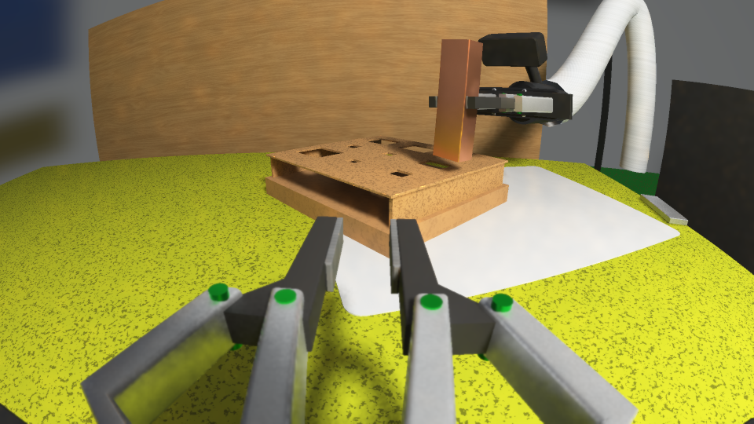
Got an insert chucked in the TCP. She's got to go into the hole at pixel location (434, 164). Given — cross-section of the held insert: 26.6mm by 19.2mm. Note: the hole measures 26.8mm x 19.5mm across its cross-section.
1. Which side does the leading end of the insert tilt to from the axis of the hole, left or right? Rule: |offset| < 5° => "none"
none

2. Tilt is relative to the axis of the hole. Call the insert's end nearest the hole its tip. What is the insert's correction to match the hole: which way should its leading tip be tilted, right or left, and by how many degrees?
Right, 2.8 degrees

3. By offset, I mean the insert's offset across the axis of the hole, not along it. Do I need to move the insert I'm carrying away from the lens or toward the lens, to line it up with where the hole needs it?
I need to move it away from the lens.

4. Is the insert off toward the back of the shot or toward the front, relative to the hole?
Toward the front

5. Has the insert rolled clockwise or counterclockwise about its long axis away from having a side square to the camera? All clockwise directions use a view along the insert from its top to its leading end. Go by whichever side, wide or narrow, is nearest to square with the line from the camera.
Clockwise

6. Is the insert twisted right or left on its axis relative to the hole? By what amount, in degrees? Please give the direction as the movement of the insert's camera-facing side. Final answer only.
1.9° left

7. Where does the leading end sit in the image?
[452, 157]

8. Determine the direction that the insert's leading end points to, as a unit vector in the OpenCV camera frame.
[-0.05, 0.92, 0.40]

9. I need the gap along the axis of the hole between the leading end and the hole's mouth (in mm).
12

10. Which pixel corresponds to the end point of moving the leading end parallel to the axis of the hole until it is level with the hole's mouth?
[451, 171]

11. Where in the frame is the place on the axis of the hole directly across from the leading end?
[435, 151]
